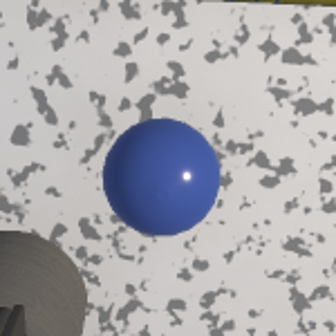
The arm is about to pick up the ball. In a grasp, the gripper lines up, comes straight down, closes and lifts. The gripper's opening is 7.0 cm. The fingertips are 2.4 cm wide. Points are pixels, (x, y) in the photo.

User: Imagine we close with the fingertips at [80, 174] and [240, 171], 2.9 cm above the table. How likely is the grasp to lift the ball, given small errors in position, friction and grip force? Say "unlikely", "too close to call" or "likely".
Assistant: likely
